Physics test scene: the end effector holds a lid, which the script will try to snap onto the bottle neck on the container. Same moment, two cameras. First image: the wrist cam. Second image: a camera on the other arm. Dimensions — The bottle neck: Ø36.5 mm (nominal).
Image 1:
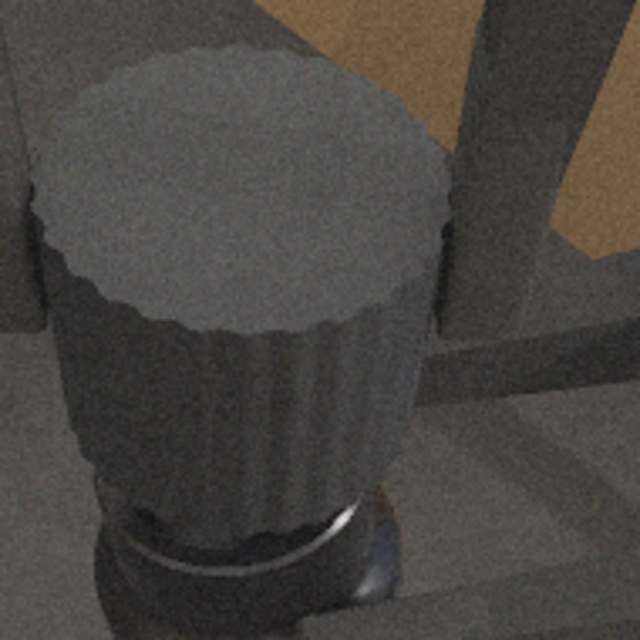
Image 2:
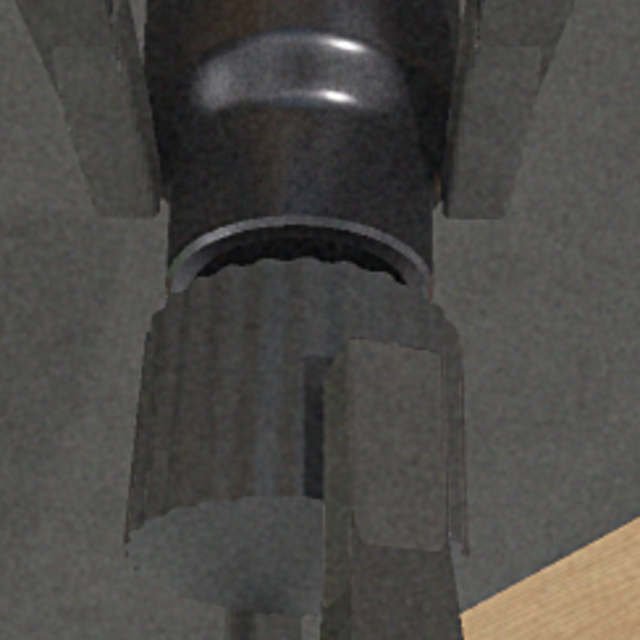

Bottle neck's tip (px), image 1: (230, 452)
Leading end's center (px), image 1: (240, 397)
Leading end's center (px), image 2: (304, 362)
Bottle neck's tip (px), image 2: (300, 301)
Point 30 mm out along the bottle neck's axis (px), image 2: (297, 510)
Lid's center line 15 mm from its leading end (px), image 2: (300, 464)
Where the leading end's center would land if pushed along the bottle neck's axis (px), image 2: (304, 293)
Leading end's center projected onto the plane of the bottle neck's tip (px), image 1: (248, 451)
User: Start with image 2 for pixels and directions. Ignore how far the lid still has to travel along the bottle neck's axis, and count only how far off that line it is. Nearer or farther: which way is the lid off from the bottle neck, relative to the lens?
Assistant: Nearer
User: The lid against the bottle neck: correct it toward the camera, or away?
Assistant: away
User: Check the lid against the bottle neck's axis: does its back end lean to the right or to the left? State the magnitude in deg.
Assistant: Left, 1°
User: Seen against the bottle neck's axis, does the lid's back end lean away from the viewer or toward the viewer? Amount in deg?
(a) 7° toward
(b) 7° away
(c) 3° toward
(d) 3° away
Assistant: a
